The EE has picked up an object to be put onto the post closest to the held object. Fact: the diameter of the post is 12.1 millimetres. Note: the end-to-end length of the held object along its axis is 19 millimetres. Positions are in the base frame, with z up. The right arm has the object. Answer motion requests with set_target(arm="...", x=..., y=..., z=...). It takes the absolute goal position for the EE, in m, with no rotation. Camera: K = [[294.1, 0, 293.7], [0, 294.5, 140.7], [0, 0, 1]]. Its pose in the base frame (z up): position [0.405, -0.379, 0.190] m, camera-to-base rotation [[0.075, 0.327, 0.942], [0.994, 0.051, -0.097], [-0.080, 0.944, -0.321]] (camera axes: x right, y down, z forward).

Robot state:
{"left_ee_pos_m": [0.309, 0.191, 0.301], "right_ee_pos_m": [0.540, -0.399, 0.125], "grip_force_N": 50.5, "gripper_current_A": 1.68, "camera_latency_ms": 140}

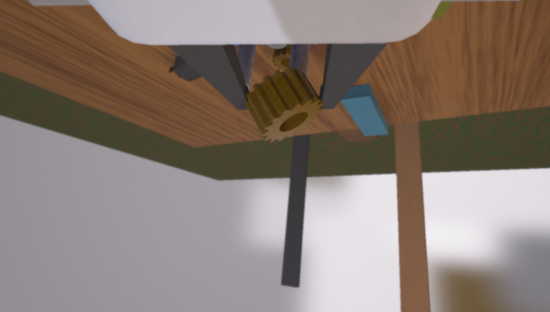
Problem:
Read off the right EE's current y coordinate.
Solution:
-0.399
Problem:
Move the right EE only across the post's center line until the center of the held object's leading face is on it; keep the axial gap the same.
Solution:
set_target(arm="right", x=0.535, y=-0.401, z=0.125)
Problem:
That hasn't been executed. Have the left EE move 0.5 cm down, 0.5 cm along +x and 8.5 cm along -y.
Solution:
set_target(arm="left", x=0.314, y=0.106, z=0.296)
